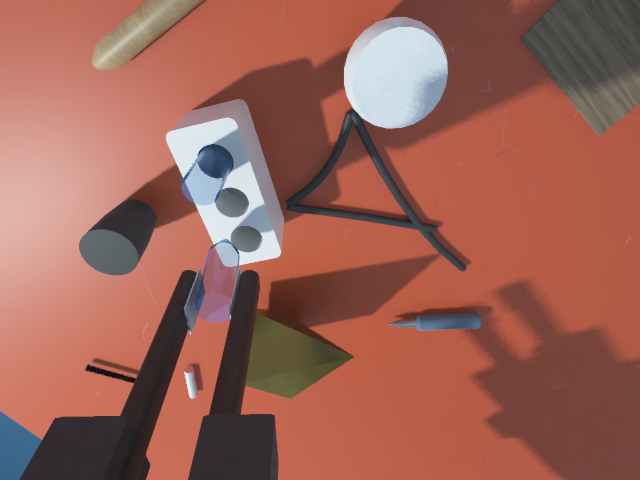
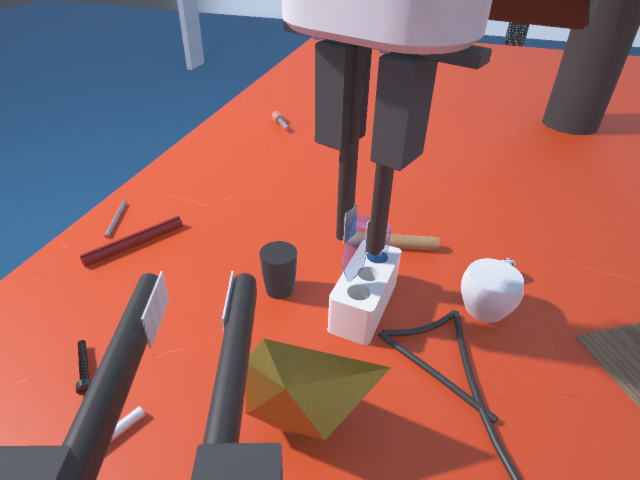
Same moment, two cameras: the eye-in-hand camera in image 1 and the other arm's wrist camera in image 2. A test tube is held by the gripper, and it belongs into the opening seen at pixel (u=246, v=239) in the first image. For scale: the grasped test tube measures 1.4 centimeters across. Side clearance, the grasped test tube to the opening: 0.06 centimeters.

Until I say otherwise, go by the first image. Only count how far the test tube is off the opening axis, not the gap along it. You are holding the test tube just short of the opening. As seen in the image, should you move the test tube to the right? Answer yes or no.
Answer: Yes
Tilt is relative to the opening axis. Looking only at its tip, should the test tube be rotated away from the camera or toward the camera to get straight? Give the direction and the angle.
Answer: Toward the camera, 5°
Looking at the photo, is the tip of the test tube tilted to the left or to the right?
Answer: To the left.
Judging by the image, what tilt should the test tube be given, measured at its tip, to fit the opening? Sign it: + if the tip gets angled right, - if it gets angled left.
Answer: 5°
